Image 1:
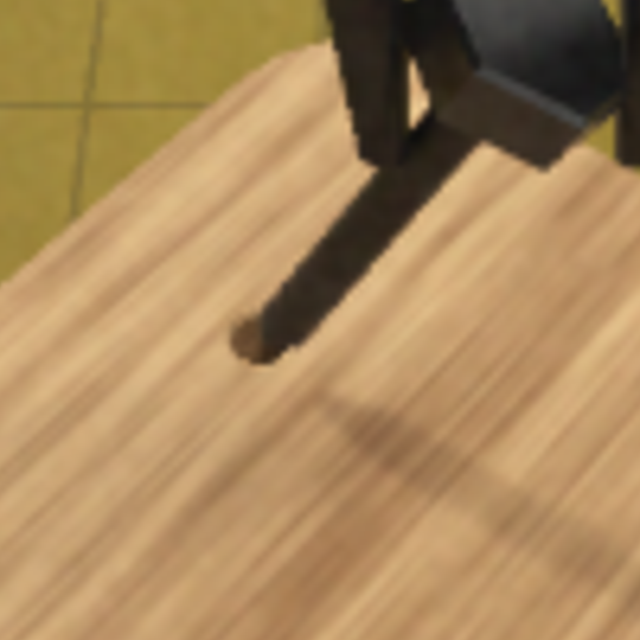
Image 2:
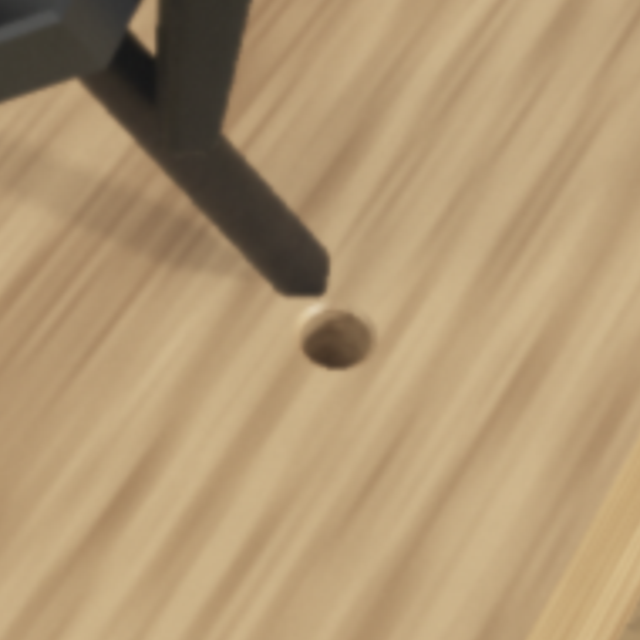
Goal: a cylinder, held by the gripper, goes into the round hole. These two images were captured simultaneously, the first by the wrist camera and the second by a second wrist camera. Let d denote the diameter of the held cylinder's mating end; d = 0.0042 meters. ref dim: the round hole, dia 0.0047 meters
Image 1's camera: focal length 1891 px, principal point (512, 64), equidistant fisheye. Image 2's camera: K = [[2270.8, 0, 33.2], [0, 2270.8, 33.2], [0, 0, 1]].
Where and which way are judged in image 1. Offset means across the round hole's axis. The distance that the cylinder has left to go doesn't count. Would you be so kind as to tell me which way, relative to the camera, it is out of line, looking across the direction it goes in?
Toward the camera
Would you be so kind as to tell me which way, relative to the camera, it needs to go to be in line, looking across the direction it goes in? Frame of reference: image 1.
Away from the camera
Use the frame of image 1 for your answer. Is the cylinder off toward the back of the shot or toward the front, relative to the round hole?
Toward the front
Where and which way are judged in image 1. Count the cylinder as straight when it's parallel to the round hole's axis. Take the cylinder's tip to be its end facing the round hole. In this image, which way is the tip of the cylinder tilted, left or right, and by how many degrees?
Left, 28.1 degrees
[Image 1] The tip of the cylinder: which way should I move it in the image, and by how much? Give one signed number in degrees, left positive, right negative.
-28.1°
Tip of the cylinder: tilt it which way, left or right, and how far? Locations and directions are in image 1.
28.1° to the right
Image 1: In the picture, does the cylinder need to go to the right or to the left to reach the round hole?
It needs to go to the left.
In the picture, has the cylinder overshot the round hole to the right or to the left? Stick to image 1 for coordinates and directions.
It has overshot to the right.
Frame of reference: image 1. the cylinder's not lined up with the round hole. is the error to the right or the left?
to the right
